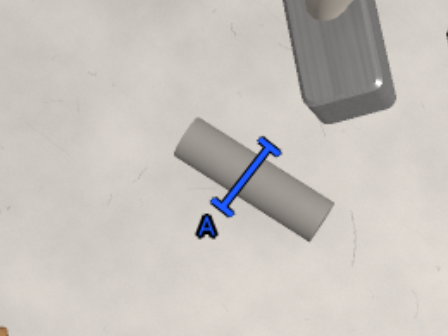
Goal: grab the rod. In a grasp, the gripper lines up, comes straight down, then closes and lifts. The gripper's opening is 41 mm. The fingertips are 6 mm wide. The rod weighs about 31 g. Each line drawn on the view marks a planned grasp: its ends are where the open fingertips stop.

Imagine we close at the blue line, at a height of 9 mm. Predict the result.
It's held firmly, and lifts cleanly.
